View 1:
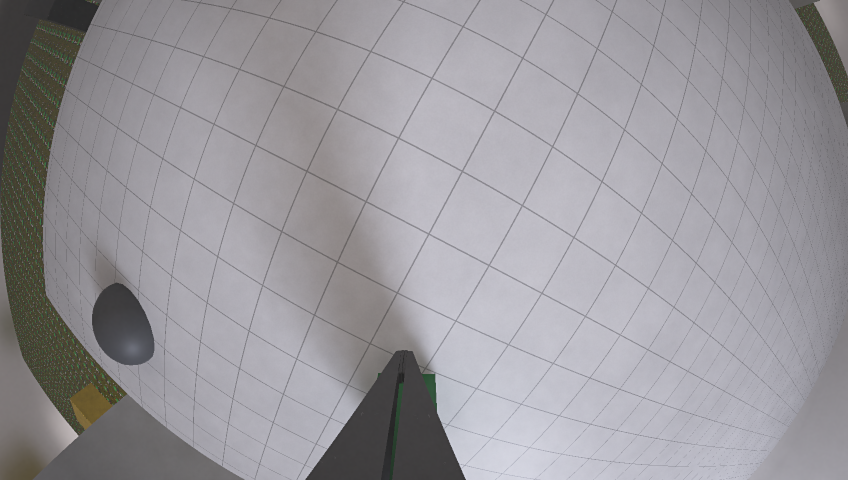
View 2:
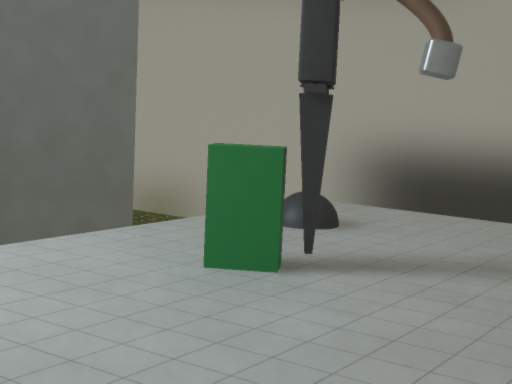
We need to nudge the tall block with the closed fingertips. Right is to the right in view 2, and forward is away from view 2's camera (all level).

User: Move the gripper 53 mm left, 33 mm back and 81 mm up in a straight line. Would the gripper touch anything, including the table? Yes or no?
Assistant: Yes
